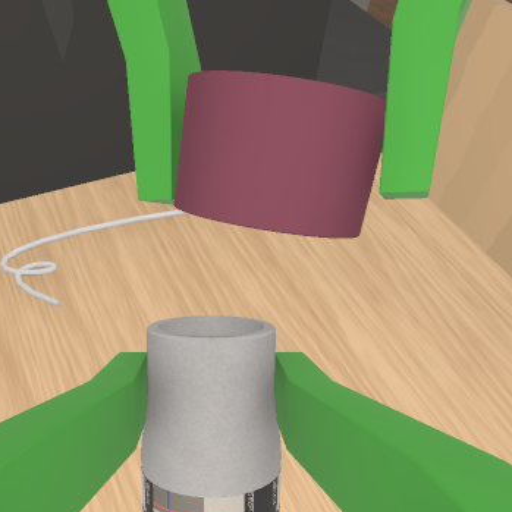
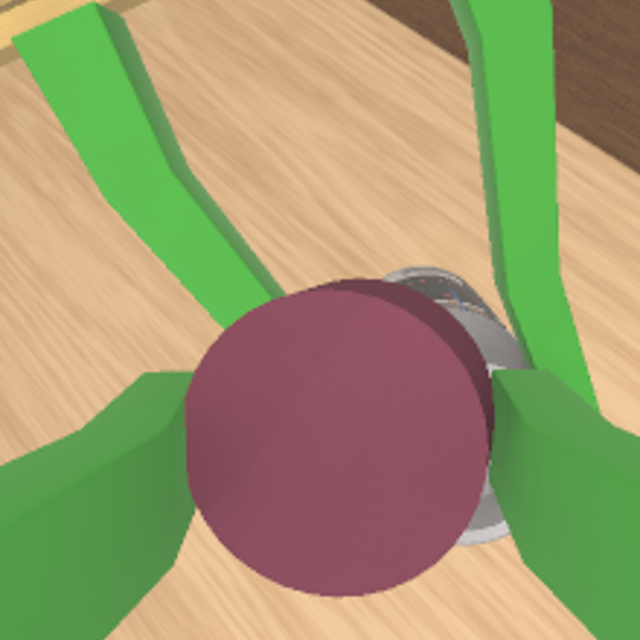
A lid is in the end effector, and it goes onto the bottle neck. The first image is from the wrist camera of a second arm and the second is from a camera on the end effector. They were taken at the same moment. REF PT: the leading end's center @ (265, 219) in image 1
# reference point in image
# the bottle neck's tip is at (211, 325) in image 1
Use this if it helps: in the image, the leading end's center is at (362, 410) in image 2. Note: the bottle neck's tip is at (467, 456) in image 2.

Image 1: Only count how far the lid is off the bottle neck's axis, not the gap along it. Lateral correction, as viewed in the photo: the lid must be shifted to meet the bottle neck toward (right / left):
Left
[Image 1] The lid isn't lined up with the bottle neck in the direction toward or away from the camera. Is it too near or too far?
Too near
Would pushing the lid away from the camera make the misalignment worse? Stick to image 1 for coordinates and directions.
No
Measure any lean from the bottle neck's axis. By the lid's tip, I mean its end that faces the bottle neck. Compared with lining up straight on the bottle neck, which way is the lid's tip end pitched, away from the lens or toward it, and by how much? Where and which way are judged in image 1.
Away from the lens, 8°
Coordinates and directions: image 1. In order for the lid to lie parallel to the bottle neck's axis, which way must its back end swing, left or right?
left
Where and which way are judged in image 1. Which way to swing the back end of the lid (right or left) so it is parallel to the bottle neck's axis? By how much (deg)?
9° left
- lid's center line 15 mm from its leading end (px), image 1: (278, 148)
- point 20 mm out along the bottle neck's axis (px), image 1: (211, 255)
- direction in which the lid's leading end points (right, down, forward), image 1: [-0.14, 0.91, 0.38]
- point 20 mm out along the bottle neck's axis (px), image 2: (481, 493)
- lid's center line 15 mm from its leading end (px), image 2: (344, 430)
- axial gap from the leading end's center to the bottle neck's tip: 29 mm
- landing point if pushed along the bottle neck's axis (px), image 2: (359, 368)
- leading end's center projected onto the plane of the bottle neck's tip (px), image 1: (262, 343)
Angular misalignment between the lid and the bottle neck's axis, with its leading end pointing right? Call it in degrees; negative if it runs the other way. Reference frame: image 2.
9
